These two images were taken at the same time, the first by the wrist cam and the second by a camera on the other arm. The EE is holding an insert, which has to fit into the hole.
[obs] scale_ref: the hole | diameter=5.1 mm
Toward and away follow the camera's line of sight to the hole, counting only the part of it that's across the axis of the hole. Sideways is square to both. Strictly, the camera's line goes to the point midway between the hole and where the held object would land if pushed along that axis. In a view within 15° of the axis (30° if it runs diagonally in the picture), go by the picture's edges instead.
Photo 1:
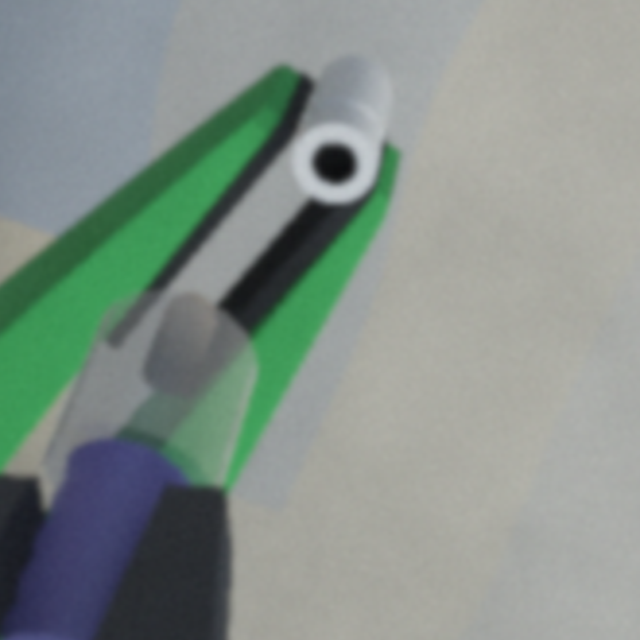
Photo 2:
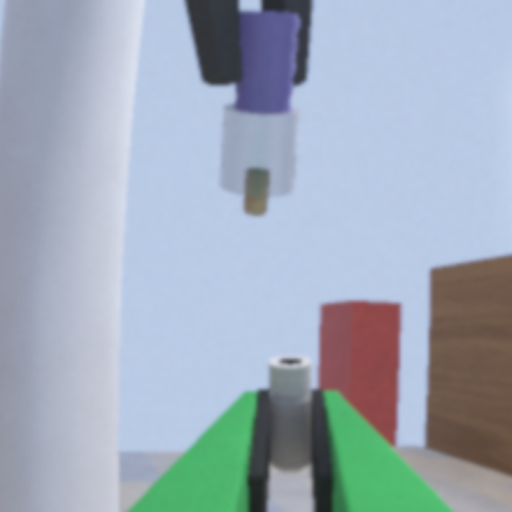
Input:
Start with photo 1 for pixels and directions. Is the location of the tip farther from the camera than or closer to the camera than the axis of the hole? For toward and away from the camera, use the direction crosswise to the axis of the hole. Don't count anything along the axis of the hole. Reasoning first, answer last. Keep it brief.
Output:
Photo 1: tip at (193, 309), hole at (334, 163)
Photo 2: tip at (255, 212), hole at (290, 361)
Let g be the gap along the axis, d the offset away from photo 1's camera, and s the offset to the right in photo 1
s ≈ -8.4 mm
In photo 1 it looks 15.2 mm out along the axis: 0.4 g + 0.91 d + 0.07 s = 15.2
In photo 2 it looks 27.5 mm out along the axis: 0.96 g - 0.26 d + 0.09 s = 27.5
Solving: g = 30.5 mm, d = 3.9 mm
Answer: Farther
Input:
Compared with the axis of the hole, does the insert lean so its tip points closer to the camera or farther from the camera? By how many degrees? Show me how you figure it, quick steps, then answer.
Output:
If it were straight, the insert would be seen about 31° from end-on
It's seen about 46° from end-on
Its back end leans 46 - 31 = 15° farther from the camera, so its tip points closer to the camera
Answer: 15 degrees closer
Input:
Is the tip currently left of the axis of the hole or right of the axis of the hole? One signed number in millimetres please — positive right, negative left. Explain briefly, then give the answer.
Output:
Tip at (193, 309), hole at (334, 163)
Gap along the axis ≈ 30.4 mm
Pushed straight in, it lands at (248, 169)
Its miss has a component of 79.8 px left
Scale that way ≈ 9.54 px/mm
Offset = 79.8 / 9.54 = 8.4 mm
Answer: -8.4
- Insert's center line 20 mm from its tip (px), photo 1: (128, 487)
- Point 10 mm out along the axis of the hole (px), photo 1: (324, 203)
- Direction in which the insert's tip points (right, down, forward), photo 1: [0.09, -0.64, 0.76]
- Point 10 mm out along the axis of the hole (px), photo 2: (290, 313)
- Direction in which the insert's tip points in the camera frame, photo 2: [-0.08, 0.87, 0.49]
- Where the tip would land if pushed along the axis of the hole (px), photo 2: (256, 370)
